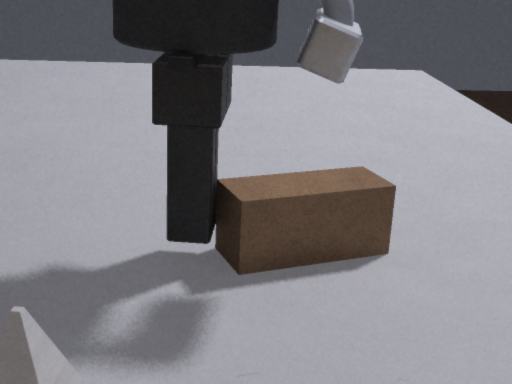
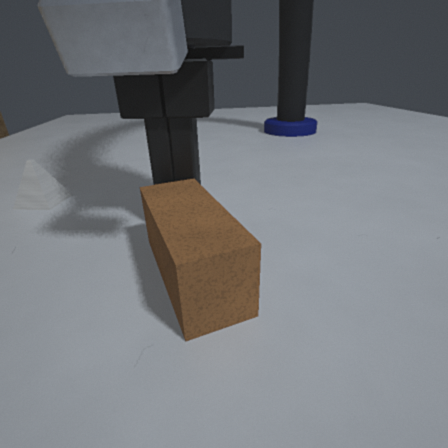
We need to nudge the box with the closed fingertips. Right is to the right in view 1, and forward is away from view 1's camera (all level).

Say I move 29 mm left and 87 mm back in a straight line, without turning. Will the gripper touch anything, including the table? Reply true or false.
false
